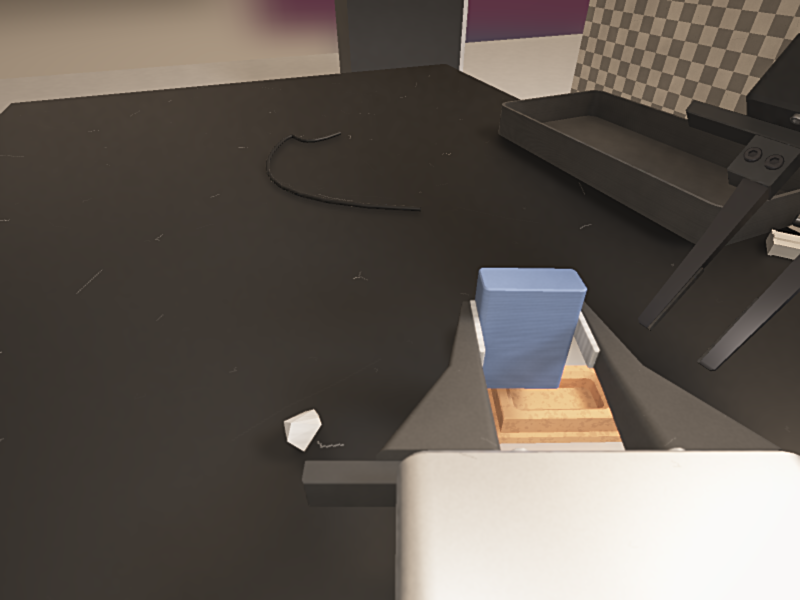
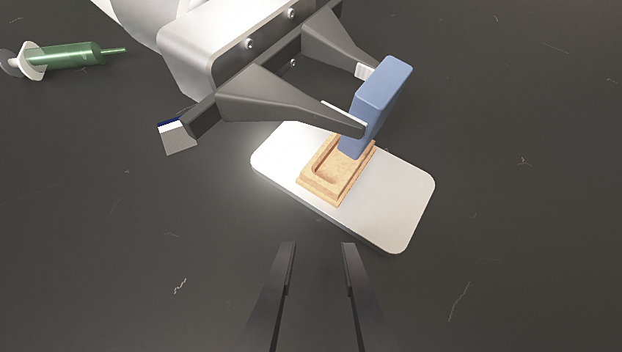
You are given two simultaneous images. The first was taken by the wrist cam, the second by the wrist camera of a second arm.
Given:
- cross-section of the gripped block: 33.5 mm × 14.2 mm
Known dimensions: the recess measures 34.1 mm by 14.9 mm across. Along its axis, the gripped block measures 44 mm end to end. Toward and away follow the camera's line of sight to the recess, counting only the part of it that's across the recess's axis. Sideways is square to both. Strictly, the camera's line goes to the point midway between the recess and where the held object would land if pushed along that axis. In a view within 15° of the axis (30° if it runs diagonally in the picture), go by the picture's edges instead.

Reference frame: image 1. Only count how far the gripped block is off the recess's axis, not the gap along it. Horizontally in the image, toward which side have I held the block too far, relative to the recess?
The left.

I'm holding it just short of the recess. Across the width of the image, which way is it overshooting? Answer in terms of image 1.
To the left.

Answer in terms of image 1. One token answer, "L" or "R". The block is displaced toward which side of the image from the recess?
L

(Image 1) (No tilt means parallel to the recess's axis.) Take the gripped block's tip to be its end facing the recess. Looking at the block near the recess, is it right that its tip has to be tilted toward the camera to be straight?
No
